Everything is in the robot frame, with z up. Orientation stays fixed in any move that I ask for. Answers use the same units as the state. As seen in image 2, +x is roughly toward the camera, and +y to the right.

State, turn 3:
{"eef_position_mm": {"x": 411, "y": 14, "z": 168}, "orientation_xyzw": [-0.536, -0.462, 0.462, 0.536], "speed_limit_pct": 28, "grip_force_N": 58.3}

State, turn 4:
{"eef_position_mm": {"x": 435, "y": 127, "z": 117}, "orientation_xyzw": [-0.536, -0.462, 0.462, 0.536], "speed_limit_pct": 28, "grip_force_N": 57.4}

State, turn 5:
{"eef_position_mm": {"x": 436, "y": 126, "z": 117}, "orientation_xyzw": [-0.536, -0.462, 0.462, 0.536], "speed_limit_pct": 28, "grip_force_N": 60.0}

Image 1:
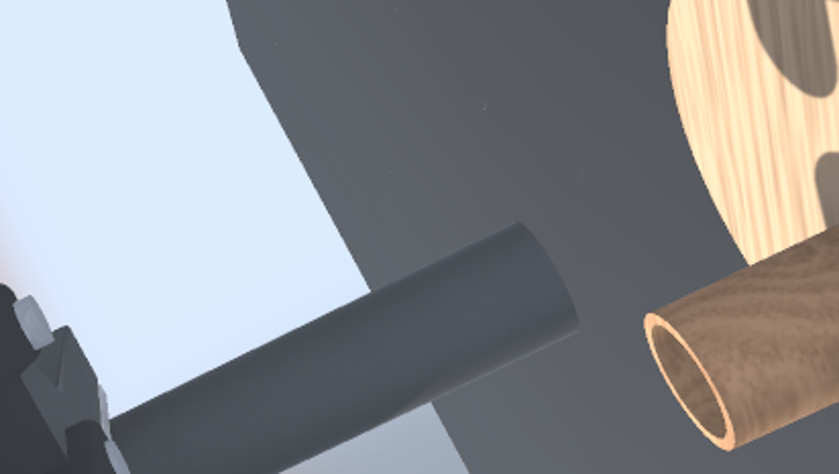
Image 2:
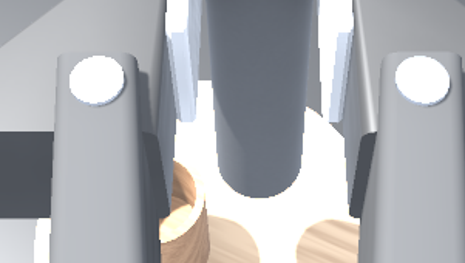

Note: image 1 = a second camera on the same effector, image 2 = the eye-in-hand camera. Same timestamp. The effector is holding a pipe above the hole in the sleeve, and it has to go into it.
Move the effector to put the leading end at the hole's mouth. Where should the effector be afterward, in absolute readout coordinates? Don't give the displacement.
{"x": 436, "y": 109, "z": 108}

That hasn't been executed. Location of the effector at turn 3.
{"x": 411, "y": 14, "z": 168}

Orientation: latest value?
[-0.536, -0.462, 0.462, 0.536]

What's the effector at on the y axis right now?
126 mm

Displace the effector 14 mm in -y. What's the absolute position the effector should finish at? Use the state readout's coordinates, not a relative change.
{"x": 436, "y": 112, "z": 117}
